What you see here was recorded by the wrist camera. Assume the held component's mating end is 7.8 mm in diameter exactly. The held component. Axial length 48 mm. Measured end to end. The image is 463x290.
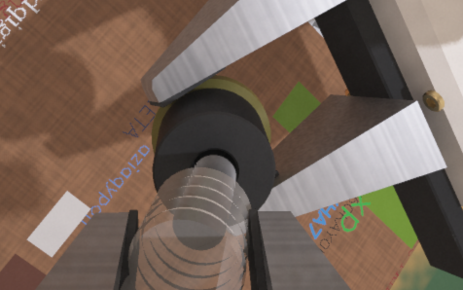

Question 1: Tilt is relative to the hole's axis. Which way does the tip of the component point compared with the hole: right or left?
Right

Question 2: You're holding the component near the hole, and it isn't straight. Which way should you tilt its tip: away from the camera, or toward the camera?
toward
